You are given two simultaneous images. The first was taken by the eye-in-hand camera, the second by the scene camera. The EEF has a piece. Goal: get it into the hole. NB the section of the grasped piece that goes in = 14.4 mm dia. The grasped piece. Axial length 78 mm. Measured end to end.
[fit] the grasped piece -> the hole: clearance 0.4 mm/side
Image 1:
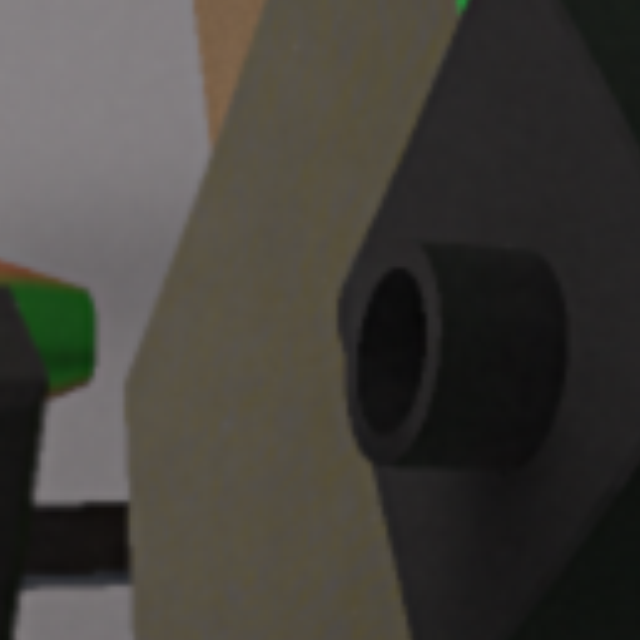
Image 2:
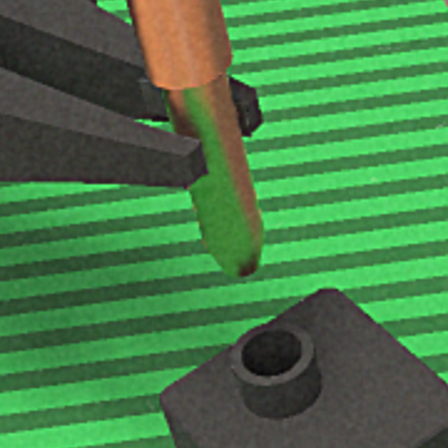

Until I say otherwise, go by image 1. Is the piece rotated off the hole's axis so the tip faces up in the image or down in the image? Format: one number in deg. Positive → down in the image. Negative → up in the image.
-8
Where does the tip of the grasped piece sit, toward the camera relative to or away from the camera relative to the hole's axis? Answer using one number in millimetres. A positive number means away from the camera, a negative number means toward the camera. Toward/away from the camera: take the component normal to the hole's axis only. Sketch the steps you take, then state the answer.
Image 1: tip at (84, 336), hole at (390, 351)
Image 2: tip at (242, 266), hole at (271, 352)
Let g be the gap along the axis, d the offset away from image 1's camera, and s the offset downward in image 1
s ≈ 1.0 mm
In image 1 it looks 25.9 mm out along the axis: 0.91 g + 0.41 d = 25.9
In image 2 it looks -1.2 mm across the axis (right is positive): 0.93 d + 0.36 s = -1.2
Solving: g = 29.2 mm, d = -1.7 mm
=> -1.7
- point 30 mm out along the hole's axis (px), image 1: (71, 324)
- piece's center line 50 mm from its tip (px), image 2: (194, 82)
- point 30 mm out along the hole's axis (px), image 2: (247, 266)
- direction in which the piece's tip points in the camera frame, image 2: [0.25, 0.78, 0.58]
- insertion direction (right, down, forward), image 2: [0.25, 0.69, 0.68]
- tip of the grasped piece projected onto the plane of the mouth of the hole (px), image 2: (265, 349)
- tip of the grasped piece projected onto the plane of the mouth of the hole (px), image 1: (396, 363)
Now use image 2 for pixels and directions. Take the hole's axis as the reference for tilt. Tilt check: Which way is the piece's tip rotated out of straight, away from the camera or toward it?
The tip is rotated 8° toward the camera.
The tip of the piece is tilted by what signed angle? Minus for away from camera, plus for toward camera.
+8°
